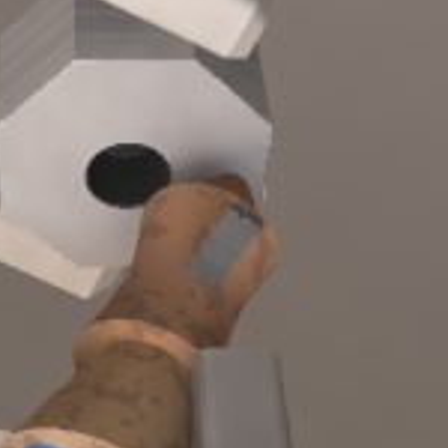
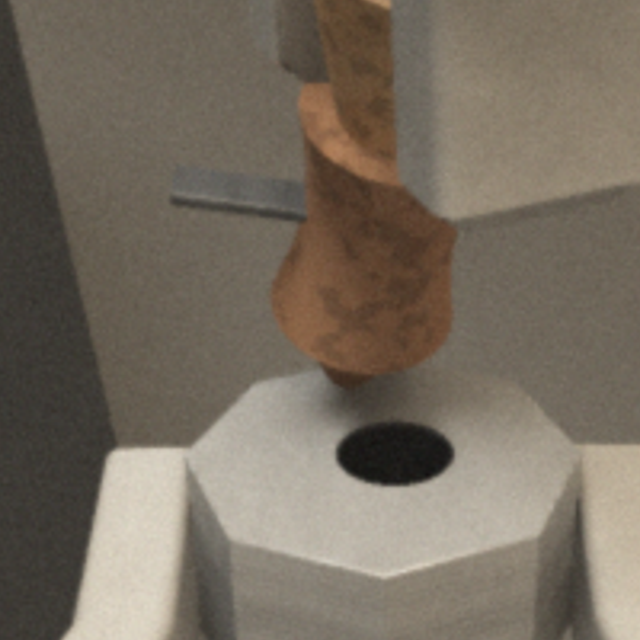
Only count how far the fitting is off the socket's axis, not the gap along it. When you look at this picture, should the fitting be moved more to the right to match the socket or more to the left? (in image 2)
right
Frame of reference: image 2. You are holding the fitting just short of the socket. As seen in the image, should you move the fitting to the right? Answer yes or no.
Yes
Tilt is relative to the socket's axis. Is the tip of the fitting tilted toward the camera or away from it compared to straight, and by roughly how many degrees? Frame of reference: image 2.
Away from the camera, 20°
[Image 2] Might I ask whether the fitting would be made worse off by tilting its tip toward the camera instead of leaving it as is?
No
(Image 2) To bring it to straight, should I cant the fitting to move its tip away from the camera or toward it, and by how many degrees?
Tip toward the camera, 20°
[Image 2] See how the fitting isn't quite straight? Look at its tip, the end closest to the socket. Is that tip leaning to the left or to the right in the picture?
Left
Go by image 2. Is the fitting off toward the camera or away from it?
away
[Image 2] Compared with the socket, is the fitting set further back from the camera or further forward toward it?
Further back
